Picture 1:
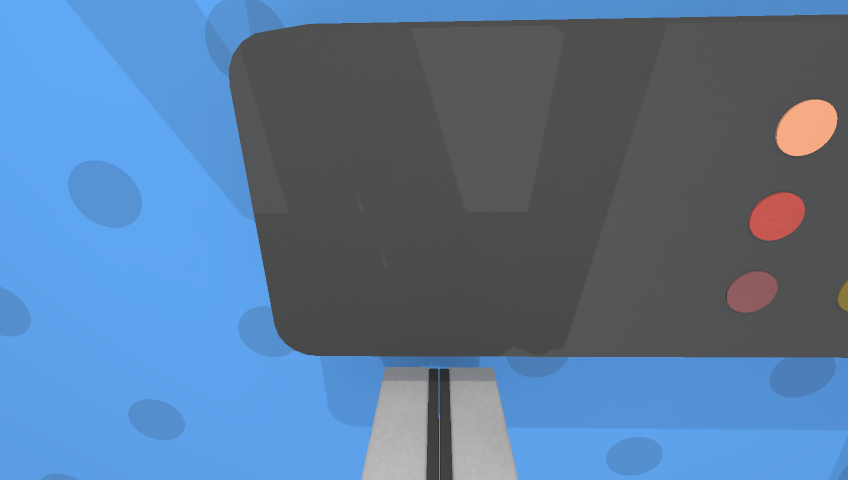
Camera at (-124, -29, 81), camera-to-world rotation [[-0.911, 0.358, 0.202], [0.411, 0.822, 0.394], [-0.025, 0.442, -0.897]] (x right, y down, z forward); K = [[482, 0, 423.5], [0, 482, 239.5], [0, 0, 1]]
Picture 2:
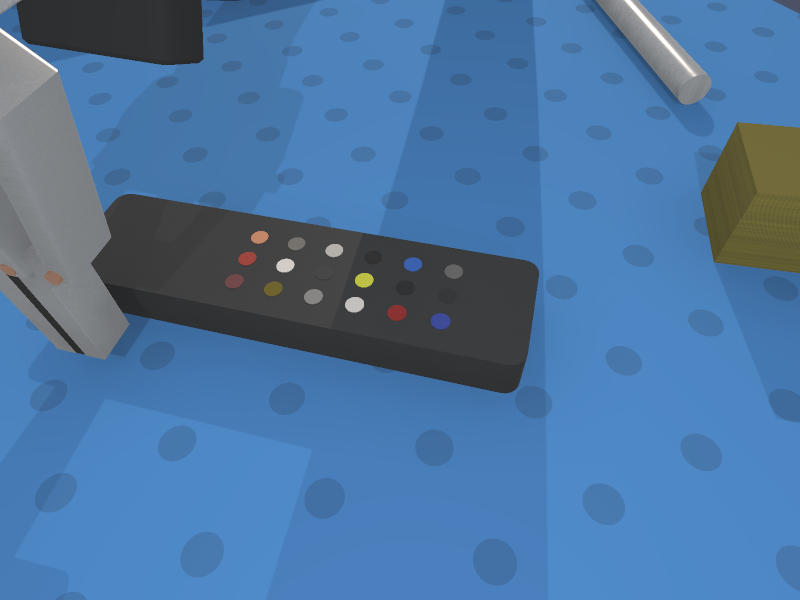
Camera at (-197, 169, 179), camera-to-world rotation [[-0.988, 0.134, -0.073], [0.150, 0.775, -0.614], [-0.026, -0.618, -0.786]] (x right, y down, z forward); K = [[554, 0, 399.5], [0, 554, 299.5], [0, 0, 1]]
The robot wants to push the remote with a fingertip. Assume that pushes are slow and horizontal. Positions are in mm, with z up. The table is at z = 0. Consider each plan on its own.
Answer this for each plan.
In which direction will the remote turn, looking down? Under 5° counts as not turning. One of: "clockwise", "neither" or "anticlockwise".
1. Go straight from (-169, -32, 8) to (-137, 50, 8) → anticlockwise
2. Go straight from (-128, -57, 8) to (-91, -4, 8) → anticlockwise
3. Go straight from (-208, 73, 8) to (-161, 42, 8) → neither
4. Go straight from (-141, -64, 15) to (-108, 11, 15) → anticlockwise
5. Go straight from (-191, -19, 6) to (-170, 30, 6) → neither
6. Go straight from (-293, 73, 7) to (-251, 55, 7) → neither
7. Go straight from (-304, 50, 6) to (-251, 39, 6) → neither
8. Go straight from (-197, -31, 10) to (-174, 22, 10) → neither
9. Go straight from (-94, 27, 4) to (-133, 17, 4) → clockwise
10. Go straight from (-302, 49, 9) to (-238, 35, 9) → neither
